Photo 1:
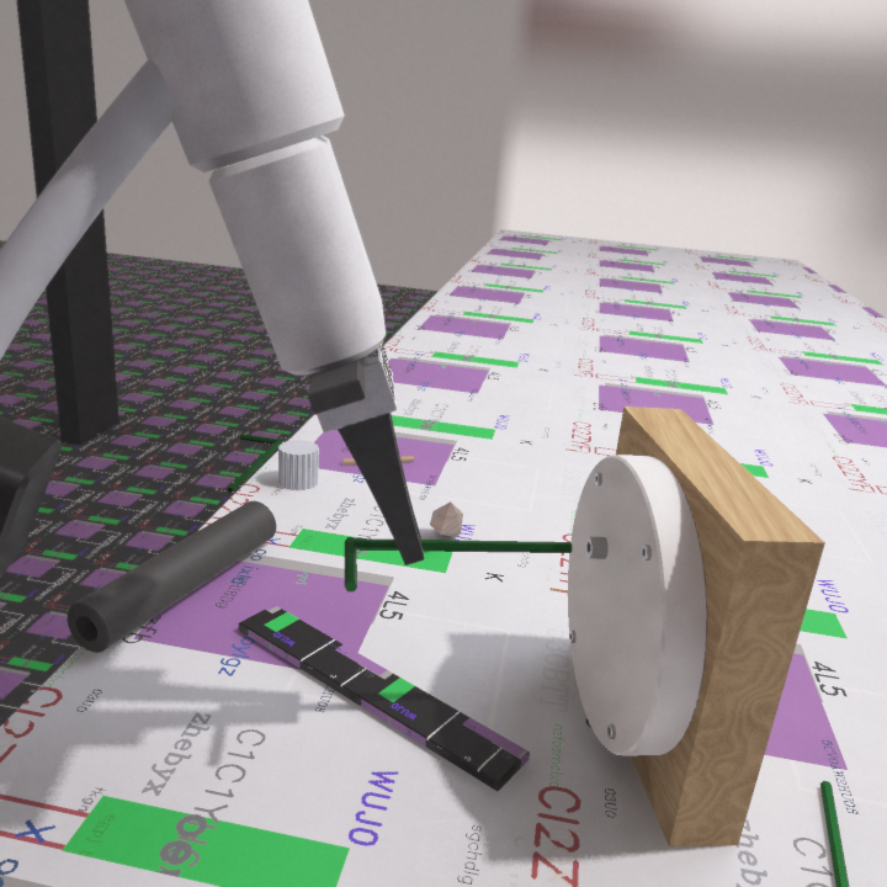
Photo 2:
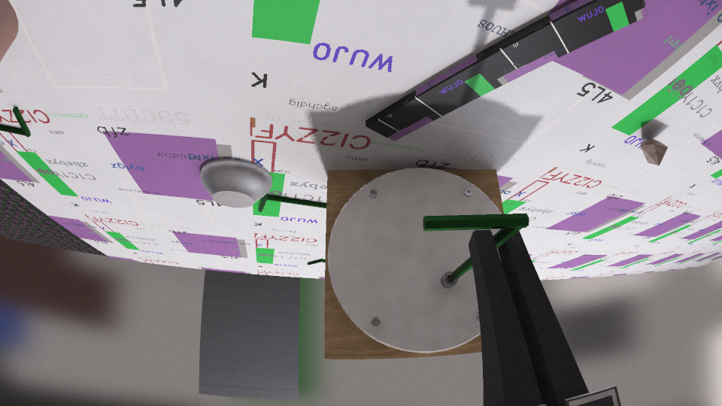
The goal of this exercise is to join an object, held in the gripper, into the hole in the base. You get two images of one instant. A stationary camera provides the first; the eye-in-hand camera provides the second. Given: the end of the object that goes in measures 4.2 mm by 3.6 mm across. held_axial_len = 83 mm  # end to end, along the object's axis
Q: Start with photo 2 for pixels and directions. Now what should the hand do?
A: Move the object 1 mm left and 1 mm down in the image. Then push it straight in.
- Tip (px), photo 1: (571, 547)
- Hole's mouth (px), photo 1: (588, 547)
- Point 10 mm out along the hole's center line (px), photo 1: (562, 547)
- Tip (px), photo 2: (455, 275)
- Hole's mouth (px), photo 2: (450, 278)
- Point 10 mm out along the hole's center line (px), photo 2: (455, 275)
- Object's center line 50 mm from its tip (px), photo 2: (486, 249)
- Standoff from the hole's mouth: 6 mm
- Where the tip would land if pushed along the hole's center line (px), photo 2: (452, 277)
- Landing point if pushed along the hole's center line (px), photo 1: (587, 548)
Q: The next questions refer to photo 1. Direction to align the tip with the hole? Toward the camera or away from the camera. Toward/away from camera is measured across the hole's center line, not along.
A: Toward
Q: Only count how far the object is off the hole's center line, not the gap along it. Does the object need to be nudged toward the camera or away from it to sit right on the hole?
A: Toward it
